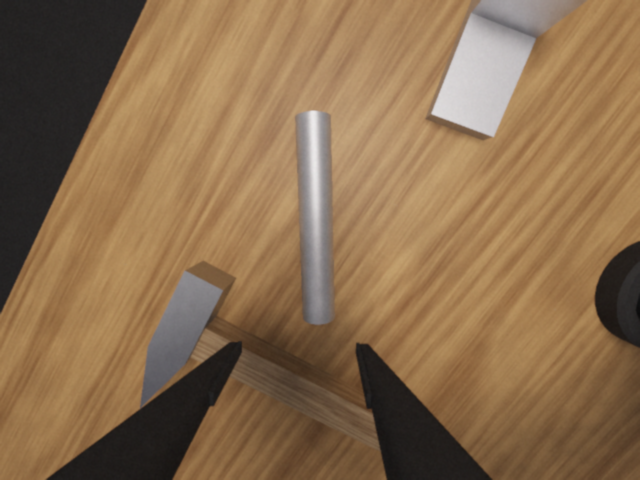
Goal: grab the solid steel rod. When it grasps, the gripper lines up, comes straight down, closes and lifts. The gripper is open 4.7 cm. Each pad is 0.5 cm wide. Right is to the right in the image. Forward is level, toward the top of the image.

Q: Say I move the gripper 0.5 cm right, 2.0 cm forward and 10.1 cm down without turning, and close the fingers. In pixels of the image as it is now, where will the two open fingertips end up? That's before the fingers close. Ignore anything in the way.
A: [285, 250] and [346, 250]

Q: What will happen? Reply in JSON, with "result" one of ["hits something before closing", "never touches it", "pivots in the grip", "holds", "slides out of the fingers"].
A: {"result": "holds"}

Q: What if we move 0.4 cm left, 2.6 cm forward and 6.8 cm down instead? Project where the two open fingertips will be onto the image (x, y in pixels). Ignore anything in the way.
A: [265, 251] and [338, 251]

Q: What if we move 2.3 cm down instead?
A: [256, 321] and [351, 322]

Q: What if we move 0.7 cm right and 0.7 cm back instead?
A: [260, 362] and [372, 363]

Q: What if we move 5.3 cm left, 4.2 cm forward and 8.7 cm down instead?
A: [201, 224] and [267, 224]
